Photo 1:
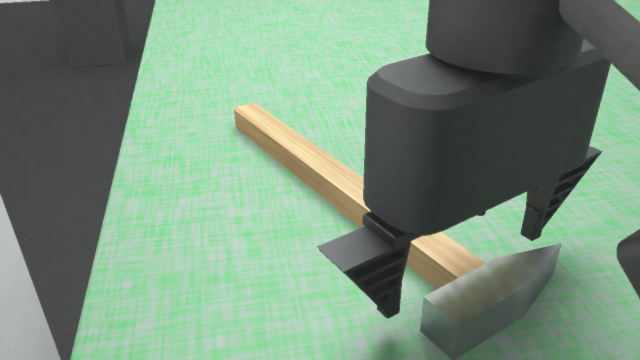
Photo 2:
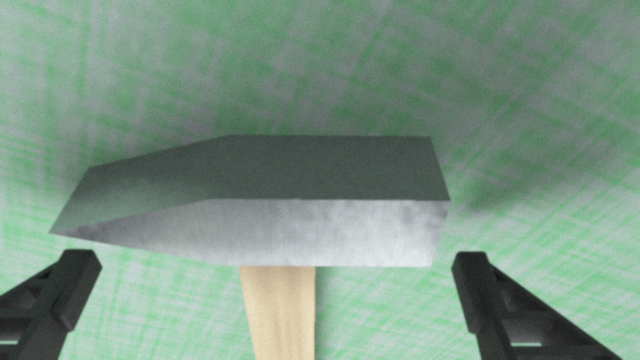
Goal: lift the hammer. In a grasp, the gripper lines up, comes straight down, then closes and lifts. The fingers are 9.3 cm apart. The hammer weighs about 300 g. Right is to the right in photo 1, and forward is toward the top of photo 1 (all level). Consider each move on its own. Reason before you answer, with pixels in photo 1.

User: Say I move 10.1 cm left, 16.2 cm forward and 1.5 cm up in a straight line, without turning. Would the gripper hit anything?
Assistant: Path of the gripper's tip: [465, 270] to [282, 112]
Height above the table: 1.3 cm to 2.8 cm
Nothing is in the way.
Answer: No.

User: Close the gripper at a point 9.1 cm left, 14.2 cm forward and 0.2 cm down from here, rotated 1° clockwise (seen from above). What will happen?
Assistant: Open fingertips: [238, 162] and [348, 128]
Their height above the table: 1.2 cm
Way in: clear.
The fingers overlap it by 0.5 cm from their tips.
Width at the pads: 1.9 cm
Once gripped, the pads press on it head-on.
Weight: about 300 g
Center of mass: [456, 273], 16.6 cm horizontally from the middle of where it's gripped
That's more twist than the pads can resist.
Answer: It swings in the fingers, since they grip too far from its center of mass.

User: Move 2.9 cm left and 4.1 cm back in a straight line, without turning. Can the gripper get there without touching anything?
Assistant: Path of the gripper's tip: [465, 270] to [419, 331]
Height above the table: 1.3 cm to 1.3 cm
After 2.5 cm, a finger hits the hammer at [521, 252].
Answer: No.
